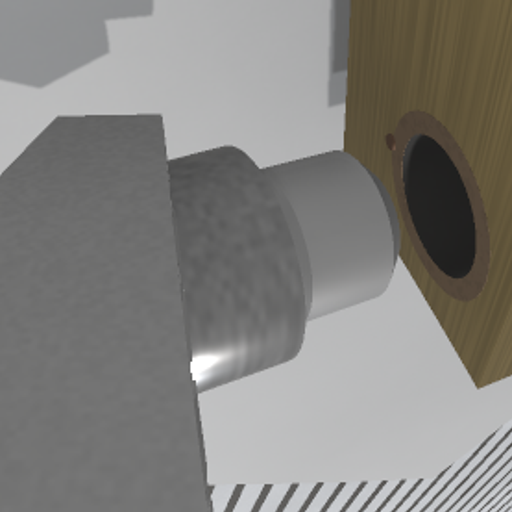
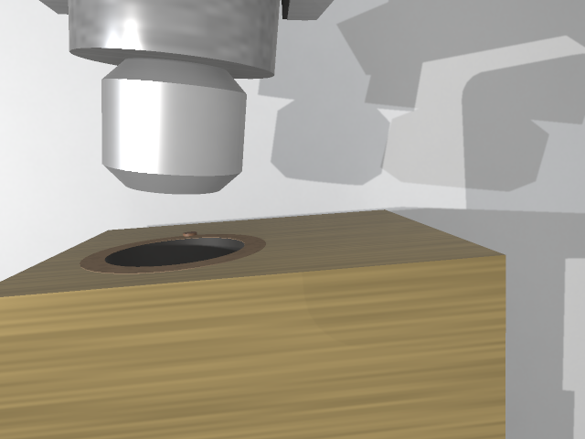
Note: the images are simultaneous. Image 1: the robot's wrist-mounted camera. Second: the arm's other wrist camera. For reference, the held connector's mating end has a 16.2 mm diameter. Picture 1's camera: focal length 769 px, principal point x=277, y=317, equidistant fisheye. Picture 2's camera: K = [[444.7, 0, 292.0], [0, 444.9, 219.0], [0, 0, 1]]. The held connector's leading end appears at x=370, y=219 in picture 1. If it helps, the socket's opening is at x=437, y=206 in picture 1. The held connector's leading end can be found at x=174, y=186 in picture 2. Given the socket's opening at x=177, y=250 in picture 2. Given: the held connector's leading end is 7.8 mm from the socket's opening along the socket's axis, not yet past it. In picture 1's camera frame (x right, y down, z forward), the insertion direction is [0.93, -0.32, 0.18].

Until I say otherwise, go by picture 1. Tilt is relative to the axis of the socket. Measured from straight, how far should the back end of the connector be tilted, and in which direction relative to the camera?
10°, away from the camera
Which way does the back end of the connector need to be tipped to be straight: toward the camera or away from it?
The back end needs to be tipped away from the camera.
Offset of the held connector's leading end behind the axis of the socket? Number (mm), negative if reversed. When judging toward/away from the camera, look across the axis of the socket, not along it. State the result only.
0.4
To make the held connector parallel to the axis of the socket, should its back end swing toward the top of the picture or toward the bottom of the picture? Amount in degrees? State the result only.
1 deg down
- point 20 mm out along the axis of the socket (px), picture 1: x=266, y=261
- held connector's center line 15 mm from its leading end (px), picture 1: x=243, y=257
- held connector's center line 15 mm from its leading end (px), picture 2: x=178, y=56
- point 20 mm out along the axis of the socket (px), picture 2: x=160, y=81
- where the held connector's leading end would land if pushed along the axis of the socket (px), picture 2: x=180, y=248
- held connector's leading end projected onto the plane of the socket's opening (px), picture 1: x=433, y=199
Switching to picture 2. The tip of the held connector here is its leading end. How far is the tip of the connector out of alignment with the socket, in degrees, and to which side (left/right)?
7 degrees, left
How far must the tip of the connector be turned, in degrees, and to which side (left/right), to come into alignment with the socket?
7 degrees, right
